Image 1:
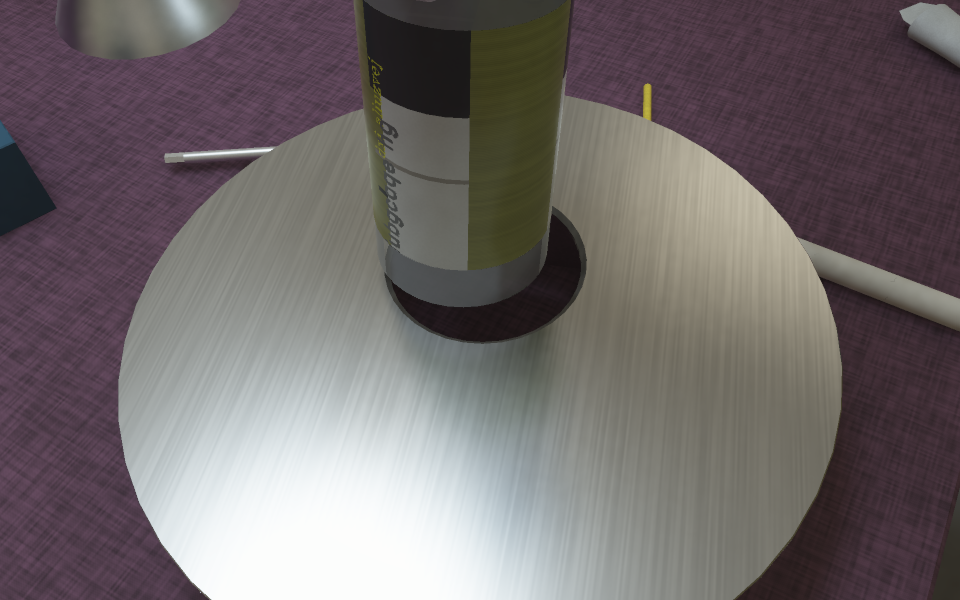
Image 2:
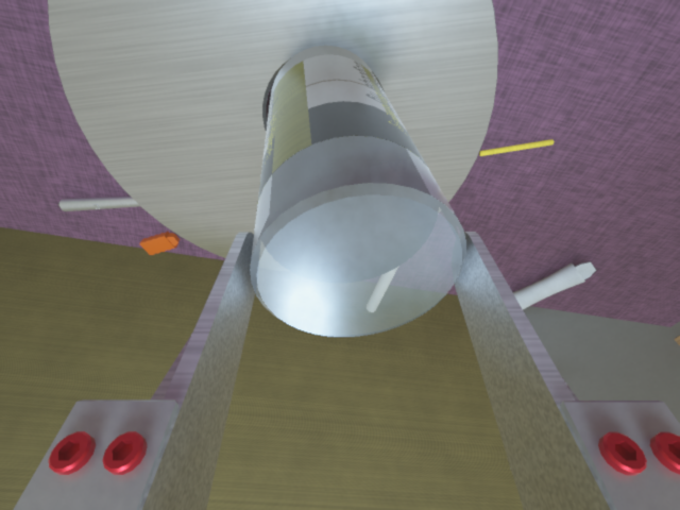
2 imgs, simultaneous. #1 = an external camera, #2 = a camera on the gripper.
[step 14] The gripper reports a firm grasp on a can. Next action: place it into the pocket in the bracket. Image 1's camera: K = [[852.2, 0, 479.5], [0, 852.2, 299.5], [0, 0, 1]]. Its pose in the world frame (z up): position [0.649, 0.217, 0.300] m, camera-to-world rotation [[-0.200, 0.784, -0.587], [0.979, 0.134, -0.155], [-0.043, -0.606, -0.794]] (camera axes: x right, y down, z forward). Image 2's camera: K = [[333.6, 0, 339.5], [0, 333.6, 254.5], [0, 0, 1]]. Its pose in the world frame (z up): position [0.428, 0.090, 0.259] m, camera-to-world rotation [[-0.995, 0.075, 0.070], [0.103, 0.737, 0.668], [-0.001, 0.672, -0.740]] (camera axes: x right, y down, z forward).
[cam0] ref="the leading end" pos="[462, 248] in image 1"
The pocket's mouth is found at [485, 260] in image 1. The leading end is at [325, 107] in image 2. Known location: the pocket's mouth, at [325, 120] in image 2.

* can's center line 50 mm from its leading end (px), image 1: [463, 141]
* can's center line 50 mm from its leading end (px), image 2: [333, 146]
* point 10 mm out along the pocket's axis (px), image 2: [325, 127]
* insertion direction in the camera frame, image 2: [0.00, -0.67, 0.74]
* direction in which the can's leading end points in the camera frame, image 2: [-0.11, -0.69, 0.71]
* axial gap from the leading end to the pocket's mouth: 3.5 mm
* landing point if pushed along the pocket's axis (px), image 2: [326, 105]
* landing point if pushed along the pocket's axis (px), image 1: [462, 254]
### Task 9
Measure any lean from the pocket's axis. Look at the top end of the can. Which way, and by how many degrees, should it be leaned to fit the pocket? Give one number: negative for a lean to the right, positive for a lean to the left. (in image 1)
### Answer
+4°
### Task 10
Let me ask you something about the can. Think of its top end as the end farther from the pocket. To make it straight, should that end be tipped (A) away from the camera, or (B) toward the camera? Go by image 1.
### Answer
B
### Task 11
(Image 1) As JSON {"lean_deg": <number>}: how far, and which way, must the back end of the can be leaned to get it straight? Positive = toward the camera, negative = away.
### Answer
{"lean_deg": 5}
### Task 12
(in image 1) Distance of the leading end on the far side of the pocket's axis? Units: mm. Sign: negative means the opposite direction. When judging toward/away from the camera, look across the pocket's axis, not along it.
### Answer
+3.9
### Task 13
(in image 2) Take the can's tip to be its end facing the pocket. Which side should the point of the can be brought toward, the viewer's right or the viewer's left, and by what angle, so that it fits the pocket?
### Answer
The viewer's right, 6°
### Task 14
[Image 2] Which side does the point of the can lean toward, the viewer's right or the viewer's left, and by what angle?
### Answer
The viewer's left, 6°
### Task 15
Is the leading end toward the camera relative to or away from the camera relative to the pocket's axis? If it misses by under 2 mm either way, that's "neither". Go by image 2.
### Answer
toward
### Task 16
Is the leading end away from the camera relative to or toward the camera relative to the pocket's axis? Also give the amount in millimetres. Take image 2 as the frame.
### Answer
toward, 9.2 mm
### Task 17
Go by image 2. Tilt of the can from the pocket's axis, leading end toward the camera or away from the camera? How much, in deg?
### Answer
toward, 1°
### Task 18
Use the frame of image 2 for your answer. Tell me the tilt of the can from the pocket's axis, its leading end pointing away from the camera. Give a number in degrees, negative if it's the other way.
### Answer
-1
